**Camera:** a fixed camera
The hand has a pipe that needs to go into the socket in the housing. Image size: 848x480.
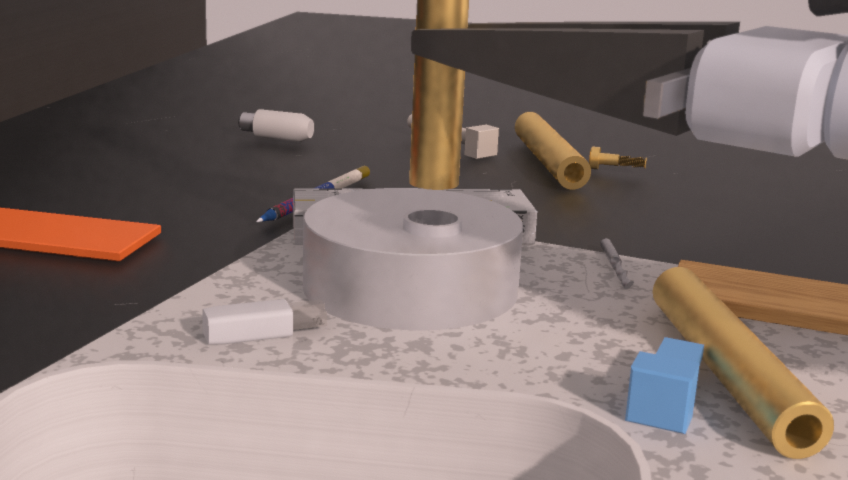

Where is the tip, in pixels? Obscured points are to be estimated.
(434, 183)
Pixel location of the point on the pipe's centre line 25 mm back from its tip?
(436, 127)
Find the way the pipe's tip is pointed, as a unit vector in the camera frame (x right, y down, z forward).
[-0.04, 0.95, 0.32]
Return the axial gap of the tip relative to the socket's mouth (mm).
15.9
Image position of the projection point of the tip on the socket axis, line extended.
(434, 183)
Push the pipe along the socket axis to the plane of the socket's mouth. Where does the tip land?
(432, 217)
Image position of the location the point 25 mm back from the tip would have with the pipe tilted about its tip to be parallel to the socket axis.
(436, 127)
